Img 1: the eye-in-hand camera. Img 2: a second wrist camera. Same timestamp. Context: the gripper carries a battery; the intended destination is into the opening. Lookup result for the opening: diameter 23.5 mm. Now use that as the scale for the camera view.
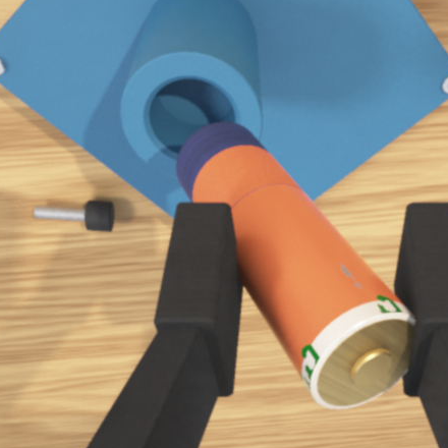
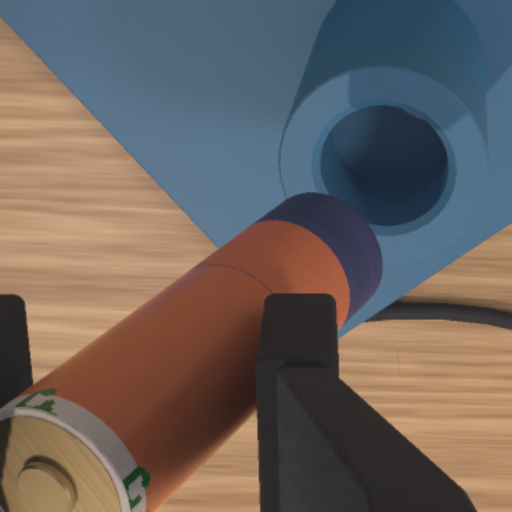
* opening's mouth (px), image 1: (192, 122)
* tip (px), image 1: (218, 162)
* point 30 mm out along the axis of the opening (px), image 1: (186, 180)
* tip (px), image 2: (325, 252)
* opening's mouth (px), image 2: (384, 170)
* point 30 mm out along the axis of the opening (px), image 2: (373, 242)
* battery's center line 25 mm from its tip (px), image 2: (247, 318)
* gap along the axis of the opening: 0.028 m
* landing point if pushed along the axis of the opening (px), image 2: (339, 184)
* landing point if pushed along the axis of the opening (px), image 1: (221, 109)

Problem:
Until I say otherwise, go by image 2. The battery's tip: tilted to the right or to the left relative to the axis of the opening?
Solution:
right

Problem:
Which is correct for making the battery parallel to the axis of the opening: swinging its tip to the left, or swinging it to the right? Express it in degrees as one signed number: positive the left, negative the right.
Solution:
21

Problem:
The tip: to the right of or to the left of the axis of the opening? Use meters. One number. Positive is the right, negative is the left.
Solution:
-0.007

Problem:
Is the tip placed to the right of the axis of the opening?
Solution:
no

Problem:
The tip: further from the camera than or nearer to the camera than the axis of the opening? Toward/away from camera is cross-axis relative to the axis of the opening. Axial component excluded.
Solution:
further

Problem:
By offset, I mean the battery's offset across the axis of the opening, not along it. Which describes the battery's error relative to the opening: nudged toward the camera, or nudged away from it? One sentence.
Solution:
It's nudged away from the camera.
